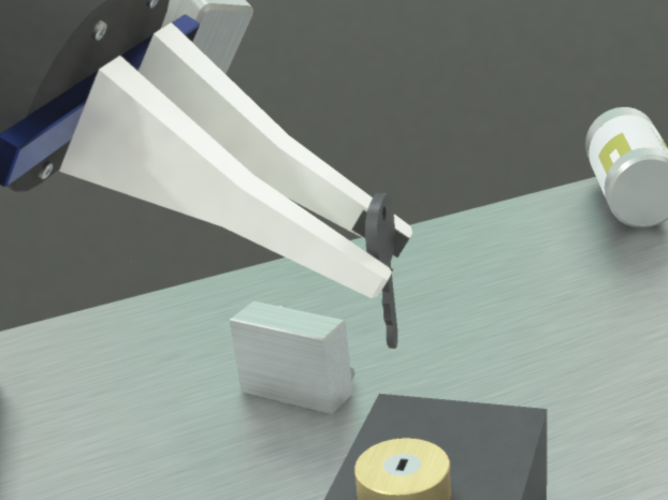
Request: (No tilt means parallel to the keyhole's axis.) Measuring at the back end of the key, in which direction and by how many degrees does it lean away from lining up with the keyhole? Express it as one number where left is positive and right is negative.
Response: +2°
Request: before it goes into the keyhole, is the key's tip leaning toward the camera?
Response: no
